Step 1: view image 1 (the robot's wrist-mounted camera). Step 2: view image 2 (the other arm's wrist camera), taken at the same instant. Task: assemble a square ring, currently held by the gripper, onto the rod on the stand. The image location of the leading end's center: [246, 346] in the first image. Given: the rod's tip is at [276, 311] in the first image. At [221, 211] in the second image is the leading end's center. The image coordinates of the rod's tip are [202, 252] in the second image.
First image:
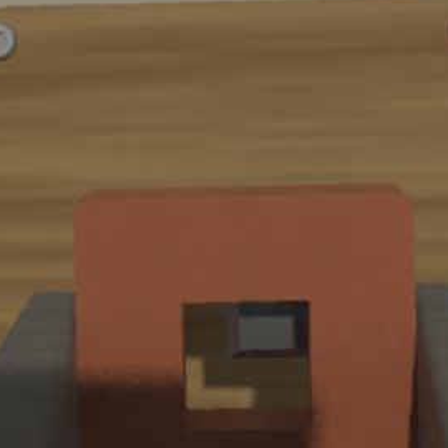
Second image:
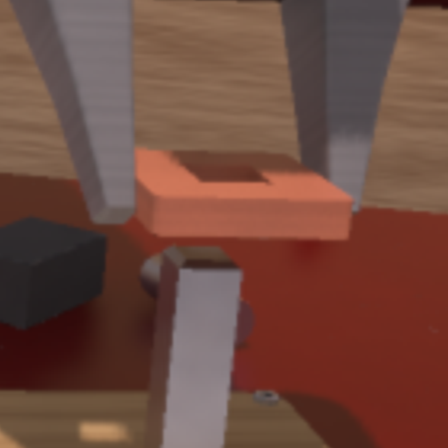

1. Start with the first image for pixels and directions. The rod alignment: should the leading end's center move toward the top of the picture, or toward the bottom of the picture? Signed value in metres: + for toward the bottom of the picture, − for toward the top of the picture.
-0.0021
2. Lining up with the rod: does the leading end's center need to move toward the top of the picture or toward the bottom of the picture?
Up
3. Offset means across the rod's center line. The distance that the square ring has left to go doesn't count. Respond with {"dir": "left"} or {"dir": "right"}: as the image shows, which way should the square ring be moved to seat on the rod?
{"dir": "right"}
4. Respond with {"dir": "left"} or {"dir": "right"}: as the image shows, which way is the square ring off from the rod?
{"dir": "left"}
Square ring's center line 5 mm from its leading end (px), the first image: [246, 359]
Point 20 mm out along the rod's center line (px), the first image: [281, 358]
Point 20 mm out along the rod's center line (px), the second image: [212, 148]
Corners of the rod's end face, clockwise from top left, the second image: [172, 245], [218, 246], [232, 260], [185, 259]
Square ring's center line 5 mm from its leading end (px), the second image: [224, 185]
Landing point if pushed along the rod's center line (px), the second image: [217, 249]
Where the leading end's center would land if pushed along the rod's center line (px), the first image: [246, 329]
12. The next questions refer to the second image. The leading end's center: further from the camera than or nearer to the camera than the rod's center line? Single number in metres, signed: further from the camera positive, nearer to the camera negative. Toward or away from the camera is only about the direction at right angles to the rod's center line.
0.0031
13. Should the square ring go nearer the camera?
Yes
